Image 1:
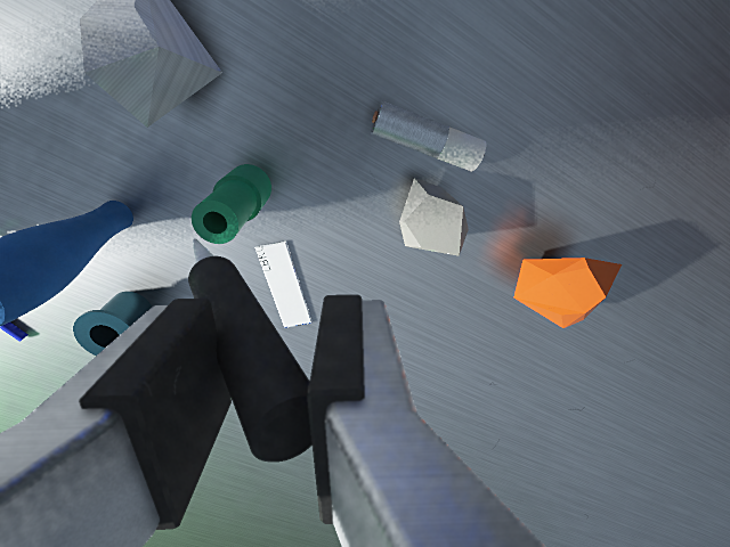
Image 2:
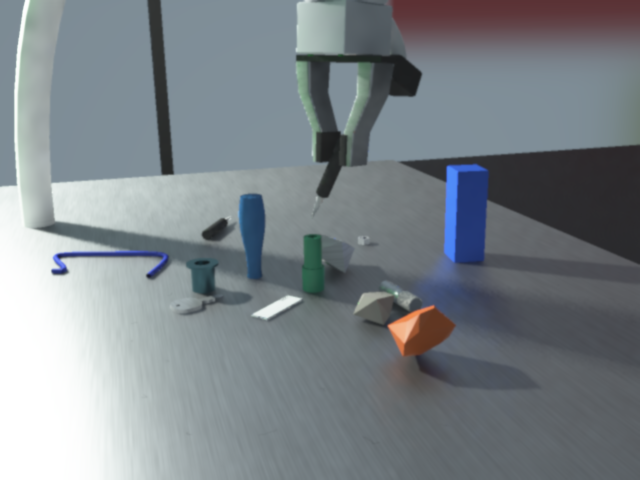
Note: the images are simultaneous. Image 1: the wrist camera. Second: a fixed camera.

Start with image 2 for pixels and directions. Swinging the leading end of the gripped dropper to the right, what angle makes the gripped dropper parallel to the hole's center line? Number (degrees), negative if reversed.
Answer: 20
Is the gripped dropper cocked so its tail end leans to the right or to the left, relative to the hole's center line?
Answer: Right
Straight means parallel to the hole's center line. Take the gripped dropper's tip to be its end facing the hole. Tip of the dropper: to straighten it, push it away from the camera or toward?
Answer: Toward
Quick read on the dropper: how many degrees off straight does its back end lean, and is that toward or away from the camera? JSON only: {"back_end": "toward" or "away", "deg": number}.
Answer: {"back_end": "toward", "deg": 22}
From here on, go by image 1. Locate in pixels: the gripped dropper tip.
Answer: (195, 241)
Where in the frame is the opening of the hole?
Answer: (215, 222)
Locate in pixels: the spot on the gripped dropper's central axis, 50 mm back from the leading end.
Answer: (233, 316)
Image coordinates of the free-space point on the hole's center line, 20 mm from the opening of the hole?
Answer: (194, 244)
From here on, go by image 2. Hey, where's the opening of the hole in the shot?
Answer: (312, 236)
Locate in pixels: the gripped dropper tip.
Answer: (311, 218)
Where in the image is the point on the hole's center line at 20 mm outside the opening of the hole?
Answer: (312, 215)
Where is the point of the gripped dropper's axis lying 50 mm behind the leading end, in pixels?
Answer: (330, 175)
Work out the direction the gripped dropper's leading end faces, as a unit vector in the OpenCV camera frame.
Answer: [-0.34, 0.75, 0.57]
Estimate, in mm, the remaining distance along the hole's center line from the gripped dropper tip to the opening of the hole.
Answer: 17 mm
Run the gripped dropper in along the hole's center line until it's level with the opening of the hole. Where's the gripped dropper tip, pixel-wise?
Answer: (312, 236)
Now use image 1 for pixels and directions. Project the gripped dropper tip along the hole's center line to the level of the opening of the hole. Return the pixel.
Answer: (213, 222)
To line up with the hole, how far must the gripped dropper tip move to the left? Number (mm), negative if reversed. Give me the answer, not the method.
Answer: -1
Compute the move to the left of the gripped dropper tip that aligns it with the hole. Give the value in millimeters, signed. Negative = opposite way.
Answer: -1
